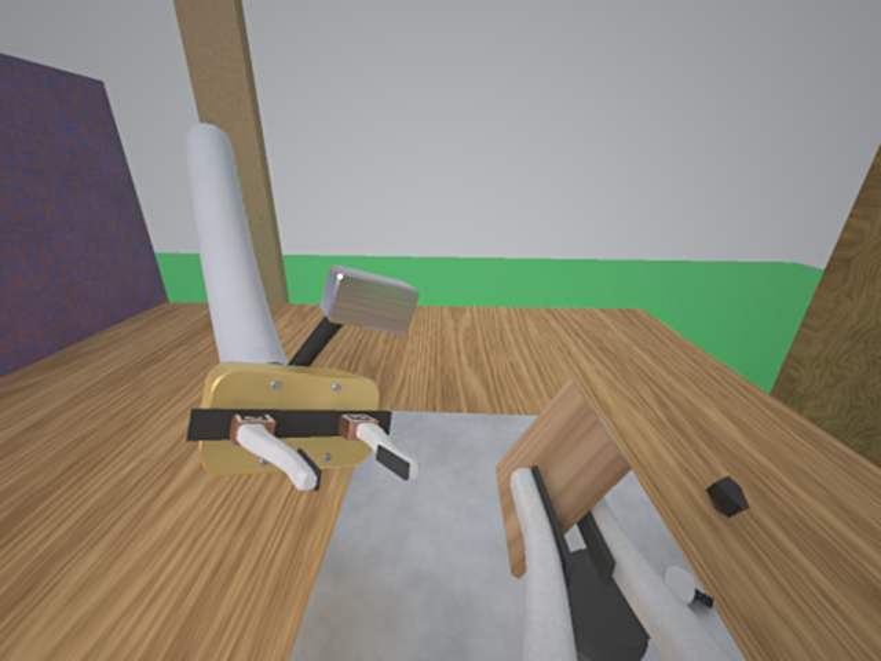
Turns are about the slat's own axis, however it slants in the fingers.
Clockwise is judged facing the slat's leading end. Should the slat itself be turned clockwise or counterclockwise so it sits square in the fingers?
Clockwise
